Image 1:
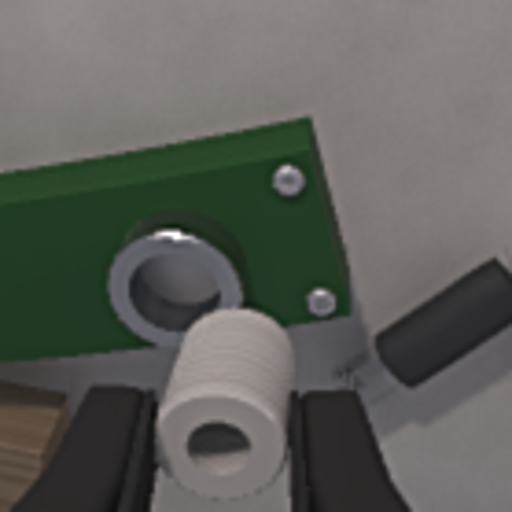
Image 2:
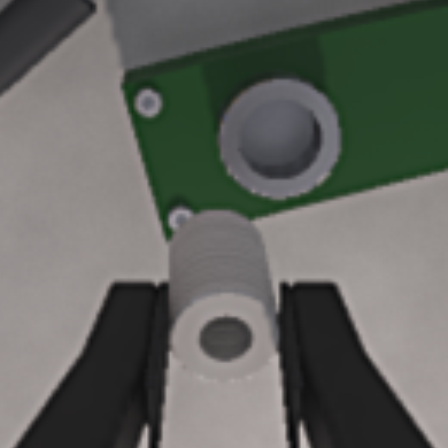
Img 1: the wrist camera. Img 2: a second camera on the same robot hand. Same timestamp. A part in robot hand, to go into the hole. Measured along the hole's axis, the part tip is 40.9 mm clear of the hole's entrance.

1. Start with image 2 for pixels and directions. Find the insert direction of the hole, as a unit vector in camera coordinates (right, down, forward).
[-0.08, -0.38, 0.92]
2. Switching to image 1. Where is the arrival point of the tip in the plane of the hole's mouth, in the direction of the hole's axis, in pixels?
[256, 248]
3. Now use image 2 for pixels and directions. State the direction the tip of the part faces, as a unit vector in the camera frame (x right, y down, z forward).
[-0.07, -0.50, 0.86]
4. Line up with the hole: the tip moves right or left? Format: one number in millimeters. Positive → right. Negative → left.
20.1
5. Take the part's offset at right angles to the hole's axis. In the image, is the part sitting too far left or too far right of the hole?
Left
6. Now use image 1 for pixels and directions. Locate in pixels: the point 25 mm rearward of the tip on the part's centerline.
[222, 433]
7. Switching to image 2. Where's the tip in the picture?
[216, 253]
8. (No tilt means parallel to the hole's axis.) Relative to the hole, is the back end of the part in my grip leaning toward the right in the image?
No
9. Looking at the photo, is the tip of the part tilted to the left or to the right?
To the right.
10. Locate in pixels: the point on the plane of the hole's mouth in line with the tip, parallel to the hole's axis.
[206, 190]
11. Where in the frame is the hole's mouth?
[280, 139]
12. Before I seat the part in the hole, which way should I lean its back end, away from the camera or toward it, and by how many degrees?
Toward the camera, by 7 degrees.
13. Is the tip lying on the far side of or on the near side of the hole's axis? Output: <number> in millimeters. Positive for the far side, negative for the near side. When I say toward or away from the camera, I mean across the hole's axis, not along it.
6.1
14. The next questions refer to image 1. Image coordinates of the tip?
[237, 358]
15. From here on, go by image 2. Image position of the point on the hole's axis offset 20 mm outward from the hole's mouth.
[292, 162]
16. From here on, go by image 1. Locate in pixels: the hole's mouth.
[174, 294]
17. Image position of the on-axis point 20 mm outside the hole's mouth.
[157, 344]
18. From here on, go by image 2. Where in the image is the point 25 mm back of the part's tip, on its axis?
[224, 324]
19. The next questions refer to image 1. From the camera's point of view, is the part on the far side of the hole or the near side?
The near side
